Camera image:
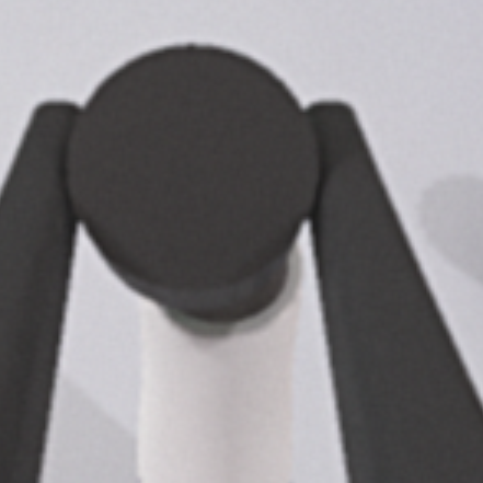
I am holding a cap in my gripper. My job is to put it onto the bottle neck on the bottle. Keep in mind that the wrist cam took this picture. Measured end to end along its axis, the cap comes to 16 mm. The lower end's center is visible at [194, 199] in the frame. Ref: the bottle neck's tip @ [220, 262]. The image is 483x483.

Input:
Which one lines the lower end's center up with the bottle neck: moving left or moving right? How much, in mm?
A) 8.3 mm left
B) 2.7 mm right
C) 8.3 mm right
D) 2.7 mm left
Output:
B
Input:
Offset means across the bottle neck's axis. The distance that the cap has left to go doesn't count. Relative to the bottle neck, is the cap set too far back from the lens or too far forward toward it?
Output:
Too far back from the lens, 2.2 mm.
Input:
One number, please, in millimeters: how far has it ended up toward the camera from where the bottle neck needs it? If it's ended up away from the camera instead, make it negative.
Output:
-2.2 mm
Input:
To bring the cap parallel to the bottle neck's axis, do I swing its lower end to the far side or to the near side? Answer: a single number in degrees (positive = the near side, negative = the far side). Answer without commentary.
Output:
25
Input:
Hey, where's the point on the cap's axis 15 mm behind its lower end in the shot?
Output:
[192, 165]
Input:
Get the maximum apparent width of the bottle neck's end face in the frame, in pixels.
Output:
167 px
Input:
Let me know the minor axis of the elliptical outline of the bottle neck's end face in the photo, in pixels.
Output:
144 px
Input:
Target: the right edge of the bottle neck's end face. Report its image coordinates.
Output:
[304, 263]
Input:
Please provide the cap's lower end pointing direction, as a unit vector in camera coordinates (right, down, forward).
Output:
[0.01, 0.36, 0.93]
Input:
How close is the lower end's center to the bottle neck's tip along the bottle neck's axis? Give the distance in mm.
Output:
7.6 mm
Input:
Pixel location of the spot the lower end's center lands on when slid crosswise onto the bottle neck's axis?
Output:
[222, 218]
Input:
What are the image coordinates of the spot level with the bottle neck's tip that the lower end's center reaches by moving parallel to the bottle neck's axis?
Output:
[194, 243]
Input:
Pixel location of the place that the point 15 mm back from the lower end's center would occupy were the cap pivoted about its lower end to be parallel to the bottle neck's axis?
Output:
[194, 99]
